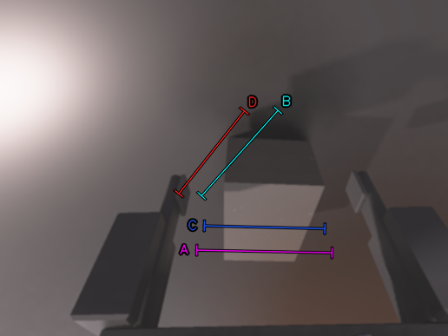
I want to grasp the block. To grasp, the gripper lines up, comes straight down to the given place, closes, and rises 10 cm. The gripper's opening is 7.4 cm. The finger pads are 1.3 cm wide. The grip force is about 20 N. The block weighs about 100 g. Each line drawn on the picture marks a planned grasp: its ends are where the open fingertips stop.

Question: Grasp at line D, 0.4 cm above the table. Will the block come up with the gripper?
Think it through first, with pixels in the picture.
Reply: Open fingertips: [178, 193] and [244, 111]
Way in: clear.
The fingers overlap it by 2.9 cm from their tips.
They meet a corner or a slope.
That's too steep for friction to hold.
Answer: No.
